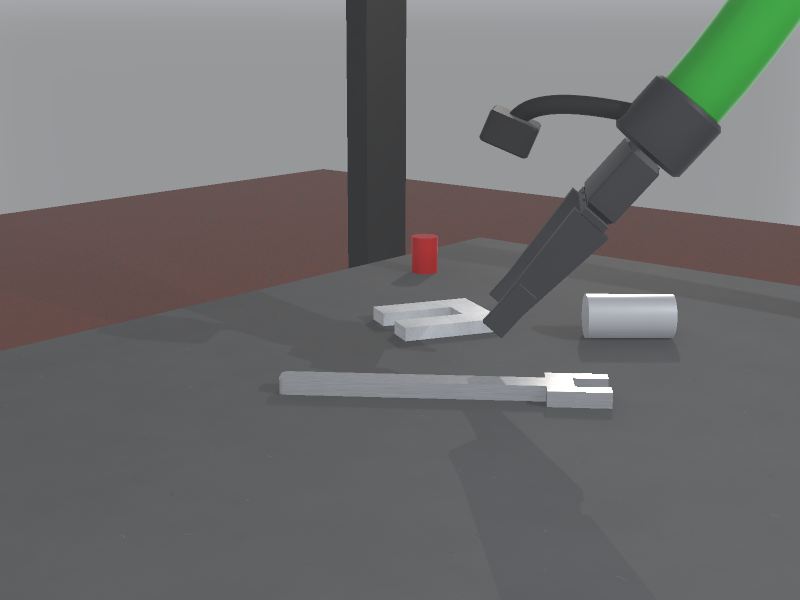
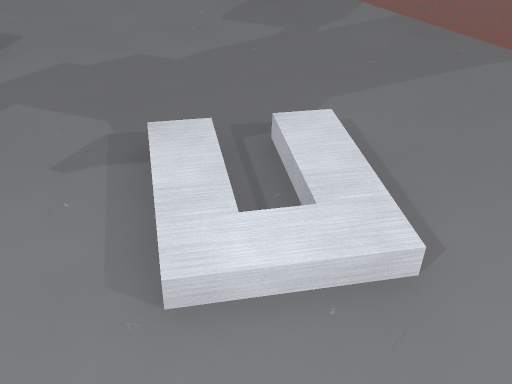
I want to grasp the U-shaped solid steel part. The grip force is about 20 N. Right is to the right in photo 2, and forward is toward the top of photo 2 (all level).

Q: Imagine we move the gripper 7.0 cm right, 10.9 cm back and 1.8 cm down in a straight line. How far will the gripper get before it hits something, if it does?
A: About 9.4 cm
